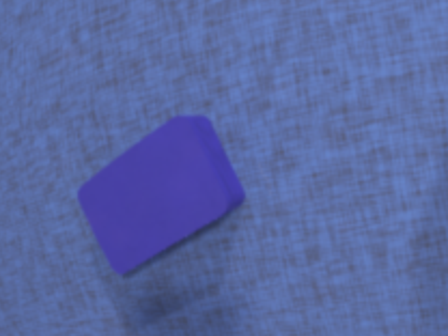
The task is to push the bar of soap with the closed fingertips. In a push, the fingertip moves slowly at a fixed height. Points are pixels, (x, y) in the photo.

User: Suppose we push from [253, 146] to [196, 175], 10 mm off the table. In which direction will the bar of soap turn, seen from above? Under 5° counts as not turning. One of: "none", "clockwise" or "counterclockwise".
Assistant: none
